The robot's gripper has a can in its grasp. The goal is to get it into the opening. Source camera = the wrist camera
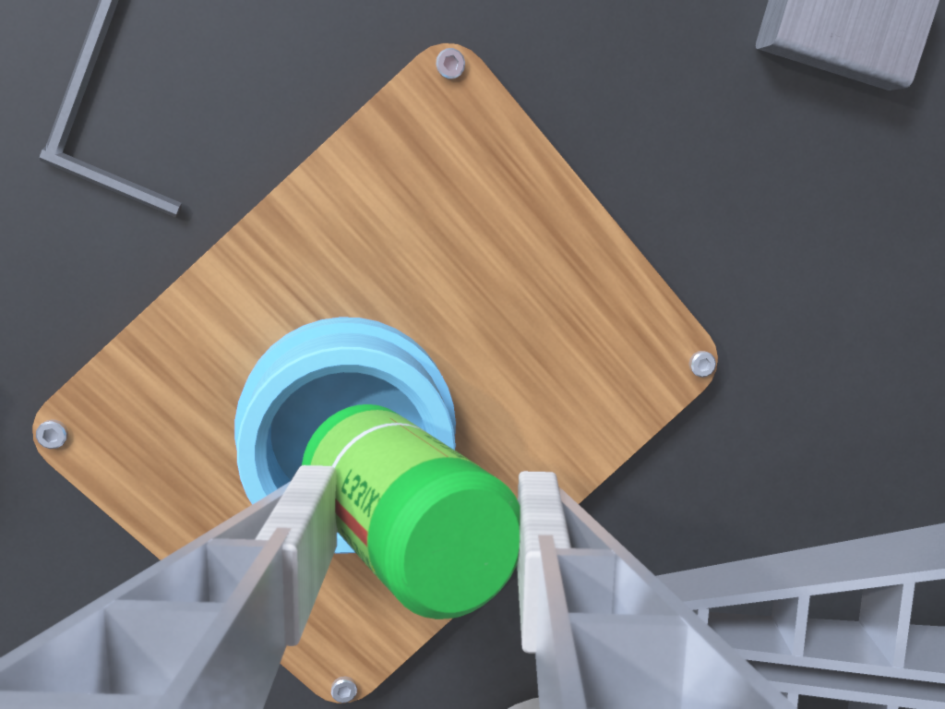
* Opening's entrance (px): [348, 453]
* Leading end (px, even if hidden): [357, 460]
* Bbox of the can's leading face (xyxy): [309, 412, 403, 508]
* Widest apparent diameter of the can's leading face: 101 px
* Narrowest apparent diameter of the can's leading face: 88 px
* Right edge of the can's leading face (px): [403, 452]
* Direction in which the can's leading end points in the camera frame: [-0.47, -0.19, 0.86]
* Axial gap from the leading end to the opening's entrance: 5.4 mm
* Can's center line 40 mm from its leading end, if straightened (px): [364, 552]
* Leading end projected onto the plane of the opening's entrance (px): [357, 451]
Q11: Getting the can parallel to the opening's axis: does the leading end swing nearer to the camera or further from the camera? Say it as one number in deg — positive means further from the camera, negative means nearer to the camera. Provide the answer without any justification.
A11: 1
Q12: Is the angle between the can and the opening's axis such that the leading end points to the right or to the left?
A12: Left
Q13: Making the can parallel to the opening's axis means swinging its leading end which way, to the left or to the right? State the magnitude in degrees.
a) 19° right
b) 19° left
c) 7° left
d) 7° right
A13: a
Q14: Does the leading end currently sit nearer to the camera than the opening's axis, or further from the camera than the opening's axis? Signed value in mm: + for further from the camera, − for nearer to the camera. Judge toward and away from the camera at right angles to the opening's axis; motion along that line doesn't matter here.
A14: -0.2
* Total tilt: 19°
